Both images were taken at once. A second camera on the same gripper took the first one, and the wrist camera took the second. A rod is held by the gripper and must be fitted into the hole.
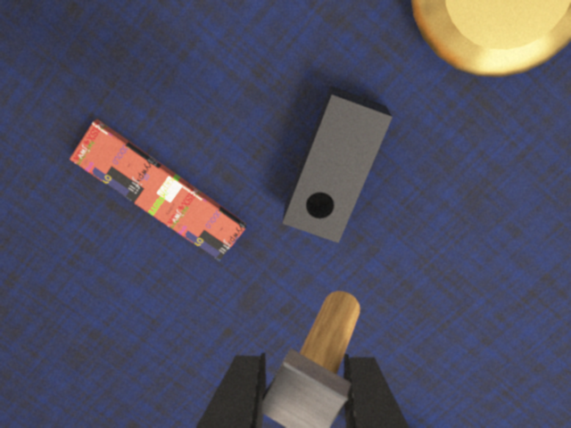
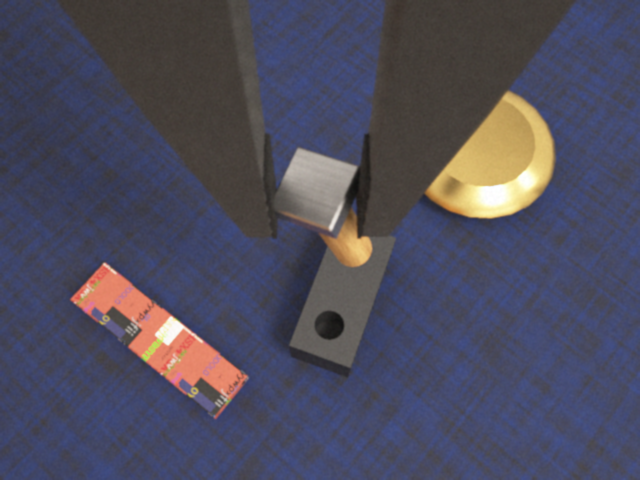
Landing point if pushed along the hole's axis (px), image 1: (333, 204)
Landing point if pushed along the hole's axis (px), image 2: (342, 324)
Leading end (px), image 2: (353, 249)
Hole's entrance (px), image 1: (320, 205)
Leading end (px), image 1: (341, 307)
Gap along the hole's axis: 88.9 mm
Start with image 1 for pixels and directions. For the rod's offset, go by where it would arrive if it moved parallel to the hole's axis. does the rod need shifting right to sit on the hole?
no
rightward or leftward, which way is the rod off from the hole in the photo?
rightward
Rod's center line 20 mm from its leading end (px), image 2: (338, 225)
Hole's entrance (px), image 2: (329, 325)
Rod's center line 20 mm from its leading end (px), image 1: (326, 344)
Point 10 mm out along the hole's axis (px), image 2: (329, 318)
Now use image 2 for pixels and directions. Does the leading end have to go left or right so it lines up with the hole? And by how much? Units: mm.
5.7 mm left
